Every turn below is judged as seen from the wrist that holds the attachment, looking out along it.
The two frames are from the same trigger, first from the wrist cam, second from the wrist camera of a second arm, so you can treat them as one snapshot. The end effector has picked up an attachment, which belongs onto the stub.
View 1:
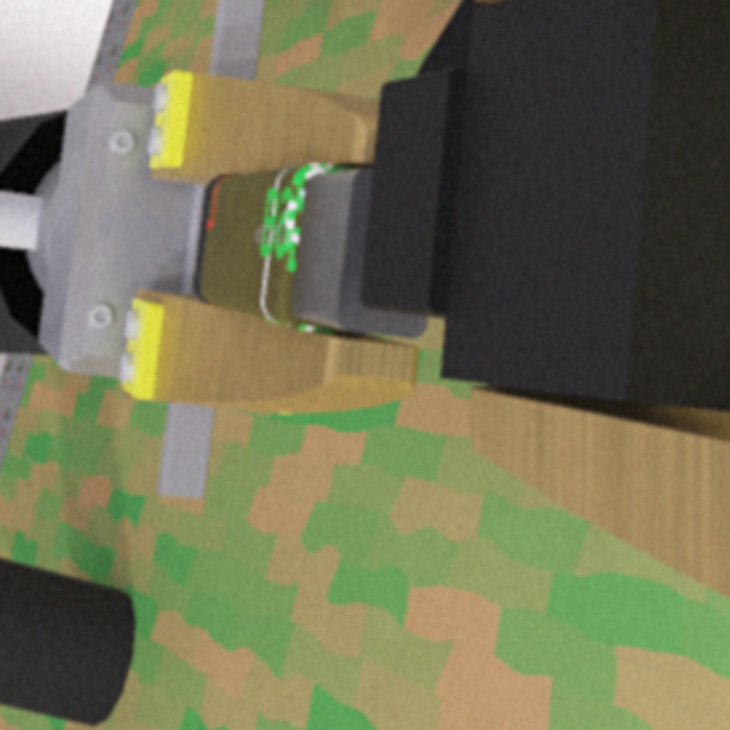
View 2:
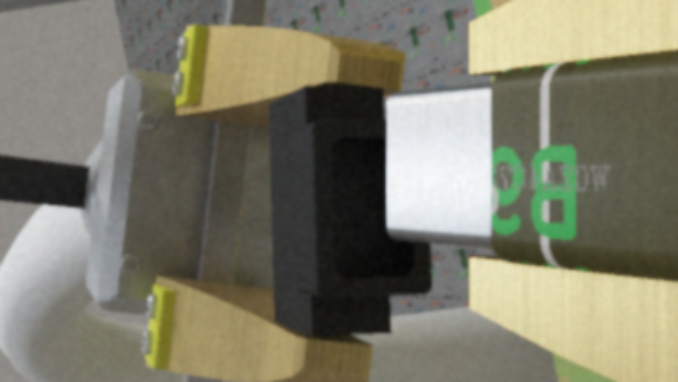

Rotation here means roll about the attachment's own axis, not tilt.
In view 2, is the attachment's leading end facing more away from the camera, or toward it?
Toward

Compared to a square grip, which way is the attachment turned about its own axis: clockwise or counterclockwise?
Clockwise
